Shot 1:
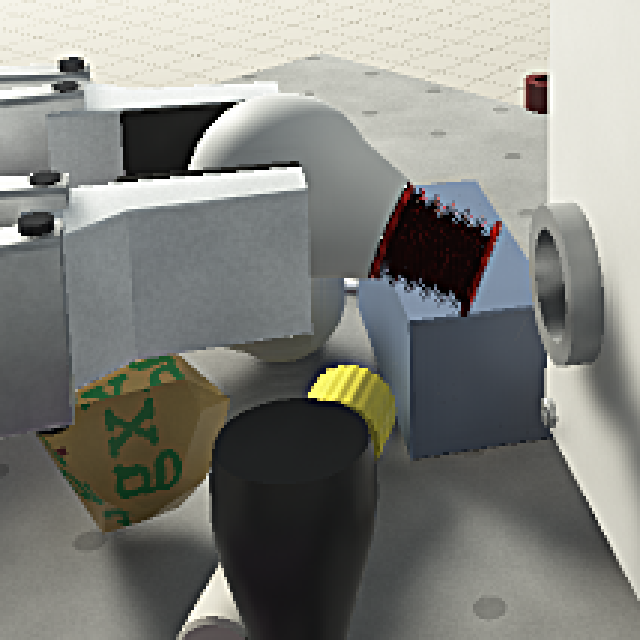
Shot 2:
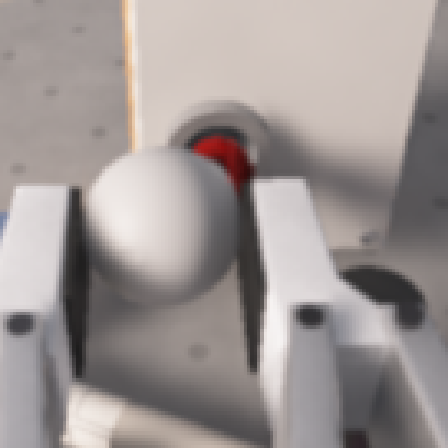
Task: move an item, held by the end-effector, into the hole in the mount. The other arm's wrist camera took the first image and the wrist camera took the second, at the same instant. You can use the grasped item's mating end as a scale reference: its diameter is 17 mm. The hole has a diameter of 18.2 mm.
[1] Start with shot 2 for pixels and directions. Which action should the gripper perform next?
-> Swing the item's tail end 20° to the right and 24° away from the viewer, pivoting on its leading end. Move the item 4 mm away from the viewer. Then push it straight in.
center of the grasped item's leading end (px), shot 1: (485,270)
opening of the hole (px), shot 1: (550,284)
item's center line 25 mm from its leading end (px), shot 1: (344,211)
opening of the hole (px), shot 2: (218,156)
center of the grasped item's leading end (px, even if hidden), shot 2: (221,172)
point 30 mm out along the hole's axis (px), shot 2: (227,242)
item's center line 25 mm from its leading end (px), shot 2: (183,208)
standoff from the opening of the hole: 11 mm
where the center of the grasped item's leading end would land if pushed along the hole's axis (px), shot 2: (218,143)
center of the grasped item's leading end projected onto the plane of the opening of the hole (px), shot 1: (550,263)
